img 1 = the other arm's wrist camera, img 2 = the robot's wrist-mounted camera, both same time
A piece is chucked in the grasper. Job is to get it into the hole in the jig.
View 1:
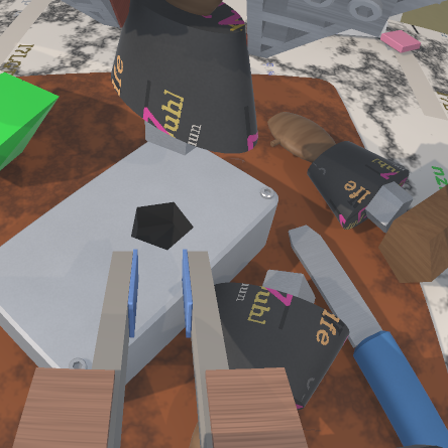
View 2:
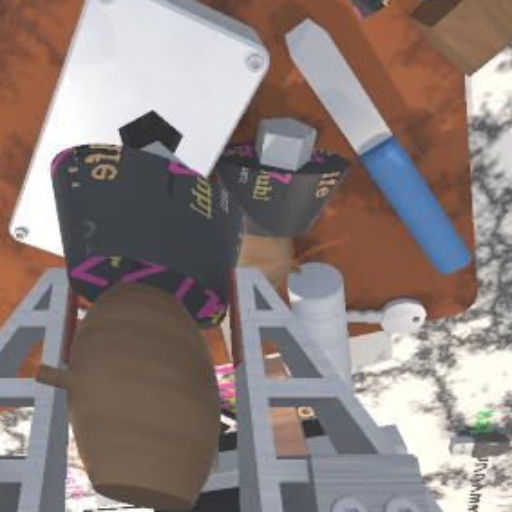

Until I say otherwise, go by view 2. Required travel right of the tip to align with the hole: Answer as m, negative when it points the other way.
-0.002

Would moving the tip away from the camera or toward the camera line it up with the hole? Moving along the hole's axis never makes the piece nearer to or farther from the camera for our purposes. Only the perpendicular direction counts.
Away

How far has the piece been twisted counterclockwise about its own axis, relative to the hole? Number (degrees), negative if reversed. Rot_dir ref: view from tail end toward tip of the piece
-3

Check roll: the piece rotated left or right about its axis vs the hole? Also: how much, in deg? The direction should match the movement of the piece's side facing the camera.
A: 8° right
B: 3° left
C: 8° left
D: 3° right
D

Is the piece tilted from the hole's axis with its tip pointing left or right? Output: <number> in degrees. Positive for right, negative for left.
-2

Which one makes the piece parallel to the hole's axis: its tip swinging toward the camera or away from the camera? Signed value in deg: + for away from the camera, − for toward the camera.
5

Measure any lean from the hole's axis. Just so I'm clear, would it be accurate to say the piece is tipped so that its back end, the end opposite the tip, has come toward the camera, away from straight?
No

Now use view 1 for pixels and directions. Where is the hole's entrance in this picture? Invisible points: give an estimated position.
(160, 224)

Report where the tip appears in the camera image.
(178, 130)

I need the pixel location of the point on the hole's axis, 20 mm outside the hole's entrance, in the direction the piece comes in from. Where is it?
(161, 186)

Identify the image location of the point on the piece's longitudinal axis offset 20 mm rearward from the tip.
(181, 82)

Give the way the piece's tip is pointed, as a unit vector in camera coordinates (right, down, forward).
[-0.01, 0.53, 0.85]

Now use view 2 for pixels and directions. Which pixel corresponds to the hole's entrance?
(149, 141)

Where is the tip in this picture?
(152, 174)

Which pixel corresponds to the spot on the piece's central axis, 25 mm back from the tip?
(150, 230)

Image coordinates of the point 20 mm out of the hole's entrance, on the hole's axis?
(146, 167)

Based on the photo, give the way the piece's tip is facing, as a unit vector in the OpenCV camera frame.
[0.00, -0.57, 0.82]

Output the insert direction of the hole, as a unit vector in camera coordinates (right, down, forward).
[0.03, -0.50, 0.87]

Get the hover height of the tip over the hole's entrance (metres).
0.039 m

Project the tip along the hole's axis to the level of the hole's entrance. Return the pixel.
(157, 121)

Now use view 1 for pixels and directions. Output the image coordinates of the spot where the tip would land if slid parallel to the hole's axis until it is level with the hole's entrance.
(174, 211)

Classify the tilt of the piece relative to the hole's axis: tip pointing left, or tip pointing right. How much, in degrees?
0°

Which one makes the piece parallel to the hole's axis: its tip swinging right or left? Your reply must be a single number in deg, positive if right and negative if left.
0

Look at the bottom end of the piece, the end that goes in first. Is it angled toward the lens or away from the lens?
away

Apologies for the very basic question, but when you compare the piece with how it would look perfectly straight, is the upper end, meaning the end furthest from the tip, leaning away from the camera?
No
